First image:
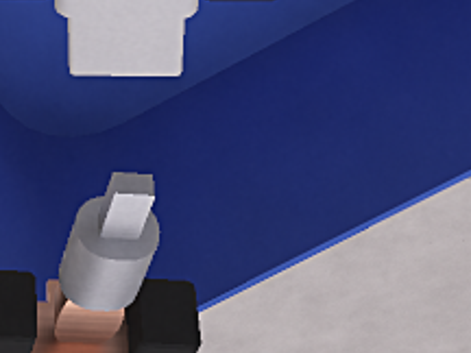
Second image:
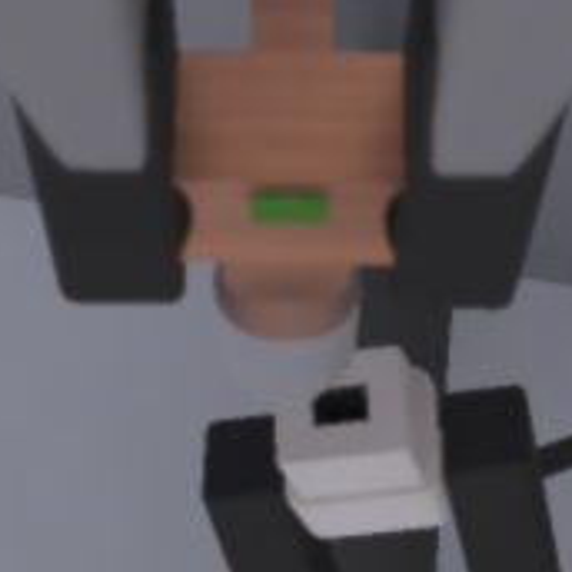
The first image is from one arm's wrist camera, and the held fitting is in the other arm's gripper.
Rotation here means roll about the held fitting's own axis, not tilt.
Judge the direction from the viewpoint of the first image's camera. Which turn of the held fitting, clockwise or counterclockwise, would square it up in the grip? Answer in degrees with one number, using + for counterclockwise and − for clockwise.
0
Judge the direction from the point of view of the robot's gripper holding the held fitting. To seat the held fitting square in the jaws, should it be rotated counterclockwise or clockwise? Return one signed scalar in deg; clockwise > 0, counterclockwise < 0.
0
